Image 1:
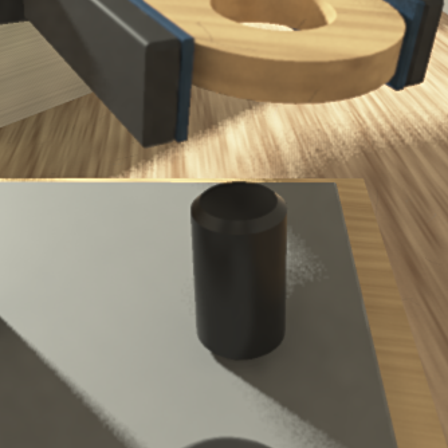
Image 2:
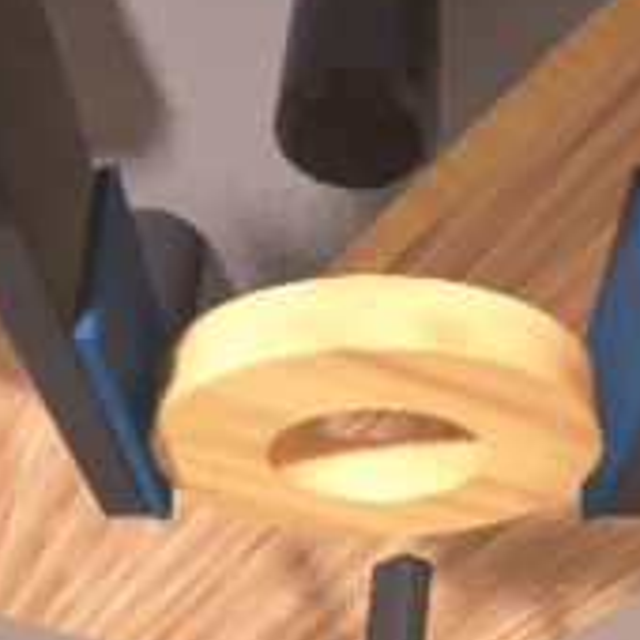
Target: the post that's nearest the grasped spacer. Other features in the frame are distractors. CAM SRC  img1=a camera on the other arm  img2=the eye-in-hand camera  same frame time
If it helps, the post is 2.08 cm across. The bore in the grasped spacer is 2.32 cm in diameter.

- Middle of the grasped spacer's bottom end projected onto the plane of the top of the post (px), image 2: (387, 172)
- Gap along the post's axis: 34.6 mm
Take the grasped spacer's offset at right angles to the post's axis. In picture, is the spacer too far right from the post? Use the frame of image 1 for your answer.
Yes
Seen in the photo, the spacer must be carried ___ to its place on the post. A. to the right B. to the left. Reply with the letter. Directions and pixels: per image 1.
B
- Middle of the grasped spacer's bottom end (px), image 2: (376, 393)
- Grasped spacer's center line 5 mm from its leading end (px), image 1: (270, 20)
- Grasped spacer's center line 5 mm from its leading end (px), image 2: (376, 435)
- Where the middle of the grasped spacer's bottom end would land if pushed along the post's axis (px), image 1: (267, 204)
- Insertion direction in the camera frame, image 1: [0.04, 0.92, 0.40]
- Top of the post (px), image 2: (355, 142)
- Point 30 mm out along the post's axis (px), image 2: (340, 330)
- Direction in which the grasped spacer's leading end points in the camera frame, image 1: [-0.07, 0.87, 0.49]
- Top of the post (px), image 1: (238, 199)
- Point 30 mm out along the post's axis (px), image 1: (235, 65)
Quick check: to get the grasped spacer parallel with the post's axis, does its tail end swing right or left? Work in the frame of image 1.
Left
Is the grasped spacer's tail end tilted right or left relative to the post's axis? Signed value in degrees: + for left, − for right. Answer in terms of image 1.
-6.7
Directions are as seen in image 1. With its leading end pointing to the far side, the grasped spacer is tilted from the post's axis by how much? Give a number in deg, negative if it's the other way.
5.6
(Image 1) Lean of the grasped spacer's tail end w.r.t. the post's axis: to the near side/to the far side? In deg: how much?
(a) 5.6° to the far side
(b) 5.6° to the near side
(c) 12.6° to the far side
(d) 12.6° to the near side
b
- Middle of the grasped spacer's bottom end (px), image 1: (267, 45)
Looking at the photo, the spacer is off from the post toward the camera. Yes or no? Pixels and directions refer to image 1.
Yes
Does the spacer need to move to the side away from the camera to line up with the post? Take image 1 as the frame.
Yes
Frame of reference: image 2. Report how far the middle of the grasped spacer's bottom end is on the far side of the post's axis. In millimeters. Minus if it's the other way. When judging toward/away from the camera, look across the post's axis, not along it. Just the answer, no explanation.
4.7
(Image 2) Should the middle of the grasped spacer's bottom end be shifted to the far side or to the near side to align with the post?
Near side
